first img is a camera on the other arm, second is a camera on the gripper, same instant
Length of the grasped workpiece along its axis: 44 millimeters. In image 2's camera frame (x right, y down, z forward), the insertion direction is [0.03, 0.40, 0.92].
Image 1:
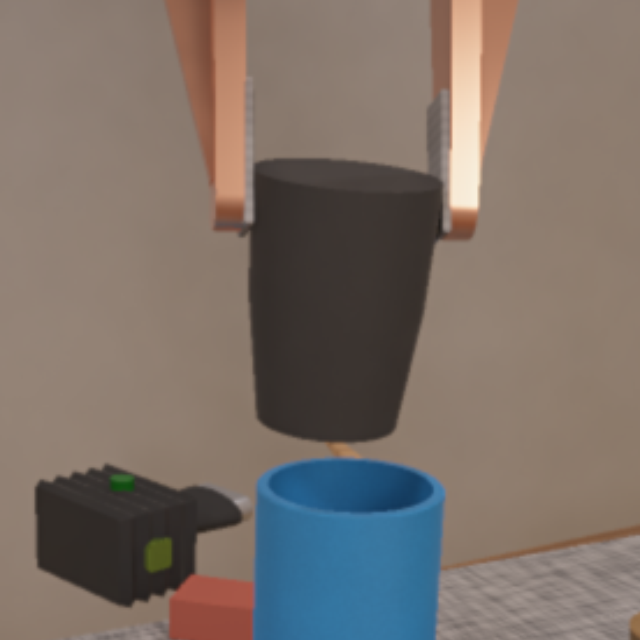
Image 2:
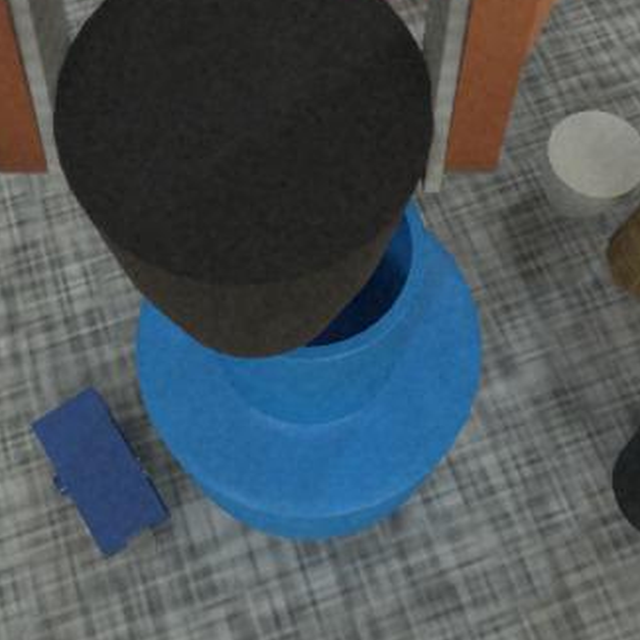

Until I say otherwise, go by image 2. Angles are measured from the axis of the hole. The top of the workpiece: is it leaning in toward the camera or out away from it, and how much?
In toward the camera, 3 degrees

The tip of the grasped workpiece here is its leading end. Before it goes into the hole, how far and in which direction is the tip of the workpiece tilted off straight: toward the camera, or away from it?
3° away from the camera

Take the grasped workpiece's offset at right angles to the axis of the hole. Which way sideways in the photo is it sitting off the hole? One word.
left

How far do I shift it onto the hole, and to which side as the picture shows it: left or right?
7.5 mm to the right

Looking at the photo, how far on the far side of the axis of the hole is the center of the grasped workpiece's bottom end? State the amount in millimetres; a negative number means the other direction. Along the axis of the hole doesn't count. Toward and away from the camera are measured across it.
-8.3

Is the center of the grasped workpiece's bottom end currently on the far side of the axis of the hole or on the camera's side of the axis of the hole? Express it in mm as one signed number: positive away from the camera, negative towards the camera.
-8.3

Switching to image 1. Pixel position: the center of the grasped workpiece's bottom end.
(326, 419)

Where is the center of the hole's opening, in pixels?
(350, 485)

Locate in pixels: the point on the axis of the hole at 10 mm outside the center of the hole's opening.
(353, 434)

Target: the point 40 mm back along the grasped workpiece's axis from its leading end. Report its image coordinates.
(345, 197)

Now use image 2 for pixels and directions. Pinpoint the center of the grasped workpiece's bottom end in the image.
(253, 262)

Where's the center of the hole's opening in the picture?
(306, 244)

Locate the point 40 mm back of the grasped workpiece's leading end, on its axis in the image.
(245, 124)

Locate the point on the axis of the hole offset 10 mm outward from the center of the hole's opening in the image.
(305, 217)

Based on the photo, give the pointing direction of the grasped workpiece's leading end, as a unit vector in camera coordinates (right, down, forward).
[-0.01, 0.35, 0.94]

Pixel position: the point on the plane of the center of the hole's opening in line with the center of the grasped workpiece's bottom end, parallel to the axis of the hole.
(259, 301)

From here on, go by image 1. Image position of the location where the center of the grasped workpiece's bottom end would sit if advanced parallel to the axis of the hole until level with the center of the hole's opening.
(323, 501)
